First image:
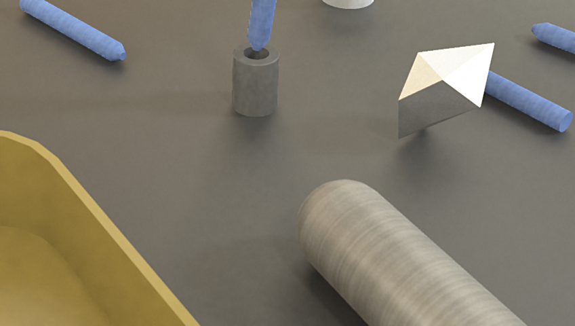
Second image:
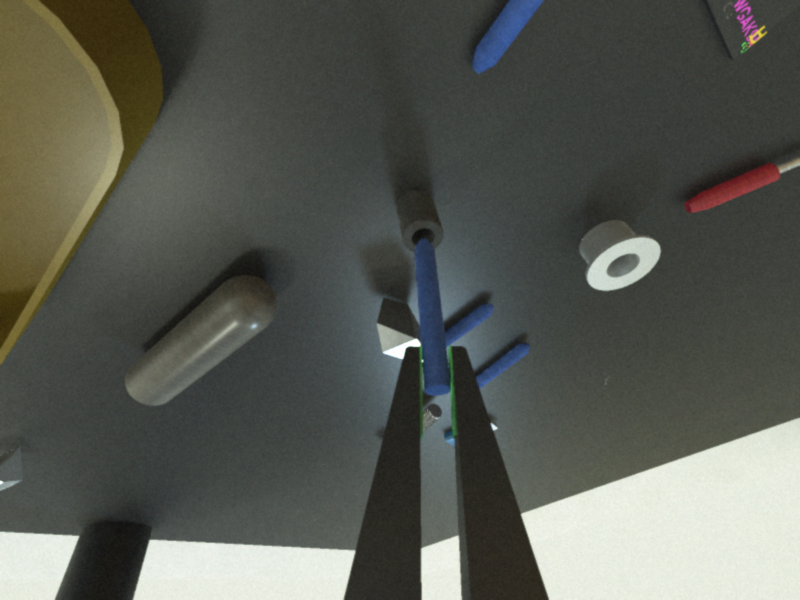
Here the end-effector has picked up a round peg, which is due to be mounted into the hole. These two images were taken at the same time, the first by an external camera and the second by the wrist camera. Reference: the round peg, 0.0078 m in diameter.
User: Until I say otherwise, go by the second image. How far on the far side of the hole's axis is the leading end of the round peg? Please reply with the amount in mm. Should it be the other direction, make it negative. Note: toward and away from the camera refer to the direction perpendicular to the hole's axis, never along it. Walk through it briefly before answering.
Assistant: The second image: leading end at [423, 241], hole at [423, 237]
The first image: leading end at [256, 48], hole at [256, 53]
Let g be the gap along the axis, d the offset away from the second image's camera, and s the offset to the right in the second image
s ≈ -0.2 mm
In the second image it looks 1.3 mm out along the axis: 0.63 g + 0.78 d = 1.3
In the first image it looks 1.6 mm out along the axis: 0.87 g + 0.05 d + 0.49 s = 1.6
Solving: g = 1.9 mm, d = 0.1 mm
Answer: 0.1
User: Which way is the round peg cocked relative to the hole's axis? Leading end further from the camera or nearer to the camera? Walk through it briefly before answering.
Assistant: If it were straight, the round peg would be seen about 40° from end-on
It's seen about 46° from end-on
Its back end leans 46 - 40 = 6° further from the camera, so its leading end points nearer to the camera
Answer: Nearer
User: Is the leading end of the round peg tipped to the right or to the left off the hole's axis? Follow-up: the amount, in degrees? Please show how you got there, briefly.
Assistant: Leading end at [423, 241]
50 mm back along its center line: [434, 359]
If it were straight, that would be at [450, 347]
The difference has a component of 17.9 px to the left
At about 3.35 px/mm, that's 17.9 / 3.35 = 5.3 mm
Its back end leans asin(5.3 / 50) = 6° that way, so its leading end points to the right
Answer: Right, 6°
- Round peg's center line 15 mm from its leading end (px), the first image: [262, 10]
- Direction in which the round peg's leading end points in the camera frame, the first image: [-0.16, 0.74, 0.66]
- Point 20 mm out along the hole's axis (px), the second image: [432, 273]
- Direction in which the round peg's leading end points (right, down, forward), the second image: [-0.03, -0.81, 0.59]
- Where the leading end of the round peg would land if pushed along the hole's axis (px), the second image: [422, 237]
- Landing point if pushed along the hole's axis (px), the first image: [256, 53]
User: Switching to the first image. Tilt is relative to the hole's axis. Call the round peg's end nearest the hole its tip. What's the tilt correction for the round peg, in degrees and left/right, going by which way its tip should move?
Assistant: 6° right
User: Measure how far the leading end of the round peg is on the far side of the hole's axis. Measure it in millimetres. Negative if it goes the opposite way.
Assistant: -0.2
